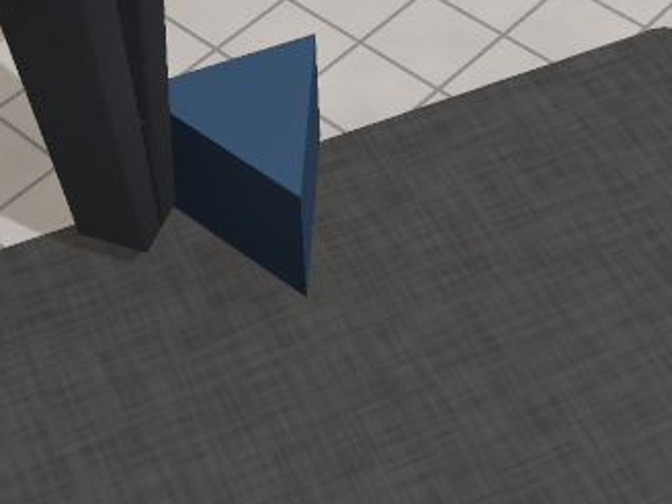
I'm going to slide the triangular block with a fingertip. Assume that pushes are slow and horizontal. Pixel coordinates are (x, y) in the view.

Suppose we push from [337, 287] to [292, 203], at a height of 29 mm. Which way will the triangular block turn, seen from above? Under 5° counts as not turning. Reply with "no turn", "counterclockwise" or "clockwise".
no turn
